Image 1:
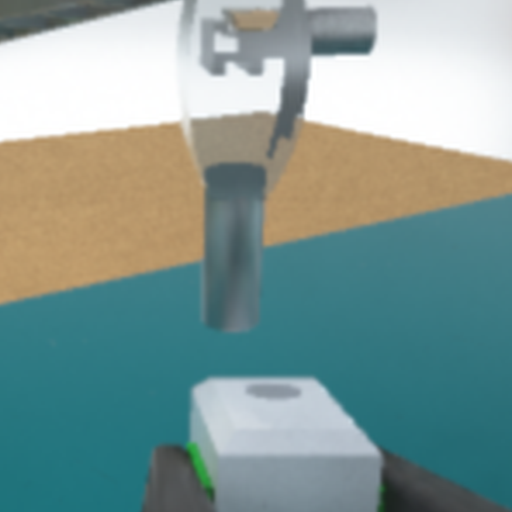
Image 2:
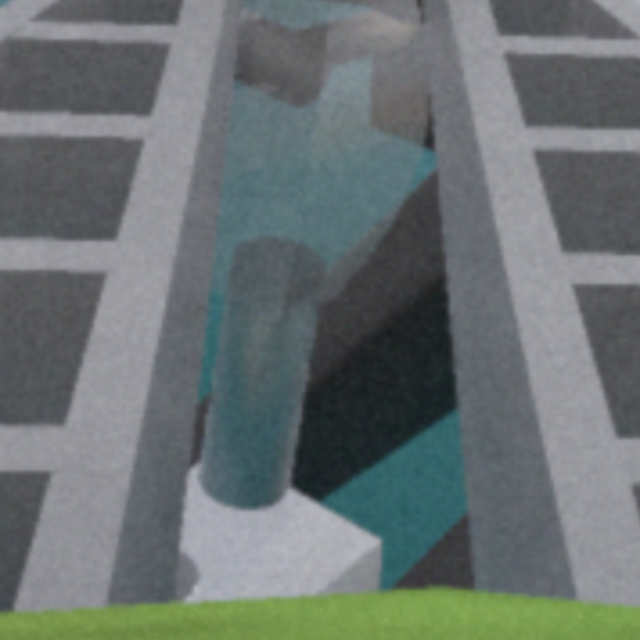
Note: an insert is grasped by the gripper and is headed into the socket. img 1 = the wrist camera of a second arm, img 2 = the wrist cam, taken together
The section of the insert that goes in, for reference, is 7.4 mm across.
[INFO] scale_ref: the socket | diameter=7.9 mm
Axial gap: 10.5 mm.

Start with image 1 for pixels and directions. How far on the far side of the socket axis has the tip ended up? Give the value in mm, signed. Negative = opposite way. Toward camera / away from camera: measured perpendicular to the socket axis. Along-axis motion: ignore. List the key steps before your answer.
Image 1: tip at (230, 321), socket at (272, 390)
Image 2: tip at (242, 484), socket at (152, 575)
Let g be the gap along the axis, d the offset away from image 1's camera, and s the offset to the right in image 1
s ≈ -6.0 mm
In image 1 it looks 8.6 mm out along the axis: 0.96 g + 0.29 d + 0.01 s = 8.6
In image 2 it looks 7.3 mm across the axis (right is positive): -0.83 d - 0.56 s = 7.3
Solving: g = 10.5 mm, d = -4.7 mm
Answer: -4.7
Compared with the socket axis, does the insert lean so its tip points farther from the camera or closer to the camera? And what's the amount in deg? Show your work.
If it were straight, the insert would be seen about 77° from end-on
It's seen about 68° from end-on
Its rear end leans 77 - 68 = 9° closer to the camera, so its tip points farther from the camera
Answer: 9 deg farther
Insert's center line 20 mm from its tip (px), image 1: (235, 170)
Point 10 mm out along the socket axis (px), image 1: (275, 319)
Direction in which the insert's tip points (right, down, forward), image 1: [0.03, 0.92, 0.39]
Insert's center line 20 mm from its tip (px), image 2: (279, 261)
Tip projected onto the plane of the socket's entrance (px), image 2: (240, 590)
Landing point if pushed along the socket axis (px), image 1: (227, 397)
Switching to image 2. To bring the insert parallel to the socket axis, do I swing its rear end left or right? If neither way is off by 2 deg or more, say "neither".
Left
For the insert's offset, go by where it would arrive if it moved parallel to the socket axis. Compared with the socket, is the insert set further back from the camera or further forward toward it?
Further forward
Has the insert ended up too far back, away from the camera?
No
